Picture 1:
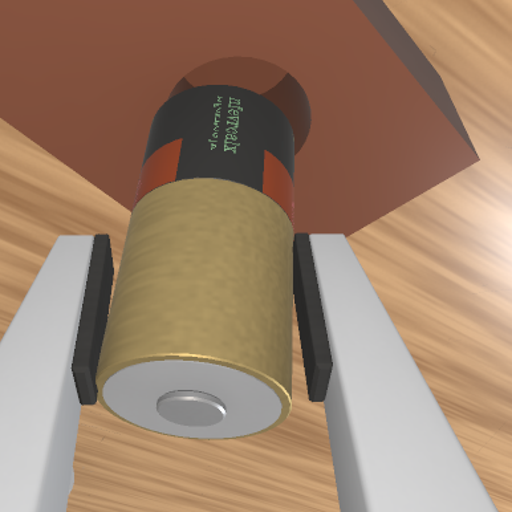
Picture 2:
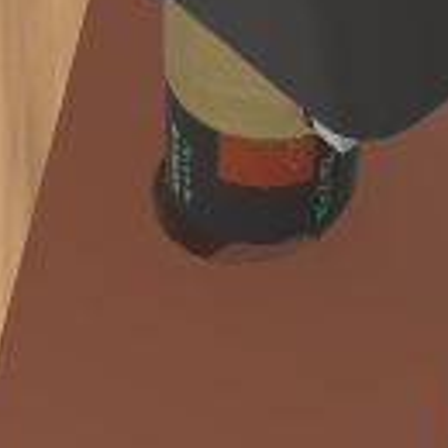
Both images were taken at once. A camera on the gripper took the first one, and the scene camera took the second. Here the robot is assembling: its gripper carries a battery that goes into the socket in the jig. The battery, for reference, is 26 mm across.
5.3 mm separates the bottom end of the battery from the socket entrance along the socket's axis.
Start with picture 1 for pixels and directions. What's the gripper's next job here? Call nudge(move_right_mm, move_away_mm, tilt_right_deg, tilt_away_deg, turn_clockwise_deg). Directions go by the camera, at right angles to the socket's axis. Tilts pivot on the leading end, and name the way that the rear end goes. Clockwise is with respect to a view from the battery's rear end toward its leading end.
nudge(2.9, -0.2, 5, -6, 0)
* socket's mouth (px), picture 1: (237, 123)
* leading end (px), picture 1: (222, 141)
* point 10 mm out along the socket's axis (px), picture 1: (238, 156)
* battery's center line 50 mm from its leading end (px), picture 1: (191, 404)
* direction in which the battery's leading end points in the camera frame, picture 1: [0.08, -0.77, 0.63]
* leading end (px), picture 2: (261, 171)
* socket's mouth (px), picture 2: (250, 184)
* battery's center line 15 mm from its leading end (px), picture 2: (265, 98)
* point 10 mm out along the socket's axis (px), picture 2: (242, 138)
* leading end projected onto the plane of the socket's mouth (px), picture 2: (265, 195)
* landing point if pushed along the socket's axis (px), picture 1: (221, 124)
